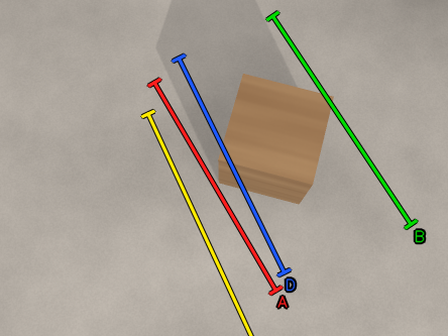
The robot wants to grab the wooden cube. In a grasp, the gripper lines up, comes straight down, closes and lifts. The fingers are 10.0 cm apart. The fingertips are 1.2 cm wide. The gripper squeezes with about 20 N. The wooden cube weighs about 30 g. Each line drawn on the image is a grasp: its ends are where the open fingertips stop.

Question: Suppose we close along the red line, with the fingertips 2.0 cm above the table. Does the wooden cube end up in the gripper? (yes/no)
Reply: no
